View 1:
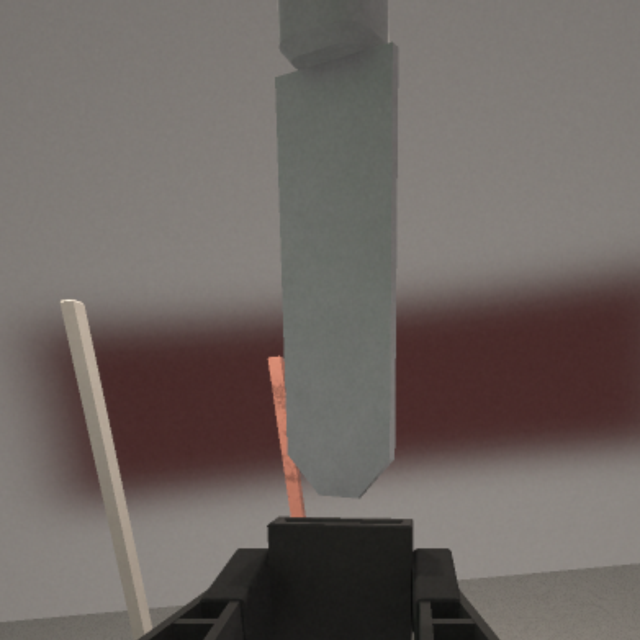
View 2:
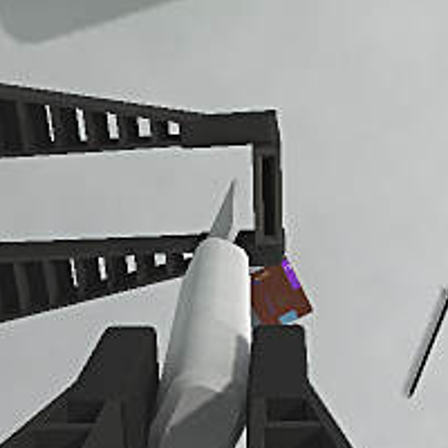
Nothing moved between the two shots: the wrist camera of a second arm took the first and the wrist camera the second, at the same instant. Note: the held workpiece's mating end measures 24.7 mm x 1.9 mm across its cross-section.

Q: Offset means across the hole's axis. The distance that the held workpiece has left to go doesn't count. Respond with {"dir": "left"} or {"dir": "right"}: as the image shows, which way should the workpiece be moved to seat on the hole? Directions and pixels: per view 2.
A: {"dir": "right"}
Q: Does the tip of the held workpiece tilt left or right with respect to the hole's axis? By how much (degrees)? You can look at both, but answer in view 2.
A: Left, 1°
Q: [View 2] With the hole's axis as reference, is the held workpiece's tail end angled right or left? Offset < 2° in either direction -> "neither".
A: neither
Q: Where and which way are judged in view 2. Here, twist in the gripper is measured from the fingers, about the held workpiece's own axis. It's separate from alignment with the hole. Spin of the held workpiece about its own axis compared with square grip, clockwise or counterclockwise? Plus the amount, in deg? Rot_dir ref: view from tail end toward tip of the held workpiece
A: Clockwise, 26°
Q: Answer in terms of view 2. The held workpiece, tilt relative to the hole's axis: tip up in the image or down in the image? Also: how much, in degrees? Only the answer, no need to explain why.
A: 0°
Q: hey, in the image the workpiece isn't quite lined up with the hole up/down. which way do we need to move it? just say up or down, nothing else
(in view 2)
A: up
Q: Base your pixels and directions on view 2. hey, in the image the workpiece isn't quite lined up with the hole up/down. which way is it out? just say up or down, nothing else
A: down
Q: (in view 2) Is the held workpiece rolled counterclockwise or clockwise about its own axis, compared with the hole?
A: Clockwise
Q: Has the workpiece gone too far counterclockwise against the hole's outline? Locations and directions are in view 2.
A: No
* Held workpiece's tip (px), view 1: (339, 496)
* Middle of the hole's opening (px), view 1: (342, 520)
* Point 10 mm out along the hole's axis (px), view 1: (341, 476)
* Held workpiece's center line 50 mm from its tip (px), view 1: (336, 222)
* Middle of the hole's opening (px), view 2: (267, 197)
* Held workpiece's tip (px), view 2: (221, 209)
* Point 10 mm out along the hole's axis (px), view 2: (267, 203)
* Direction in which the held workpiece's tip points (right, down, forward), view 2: [-0.03, -0.37, 0.93]
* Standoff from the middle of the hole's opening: 8 mm
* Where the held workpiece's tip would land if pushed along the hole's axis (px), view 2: (222, 204)
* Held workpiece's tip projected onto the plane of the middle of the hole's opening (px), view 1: (340, 533)
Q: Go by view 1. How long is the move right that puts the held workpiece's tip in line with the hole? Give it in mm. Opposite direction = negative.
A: 0
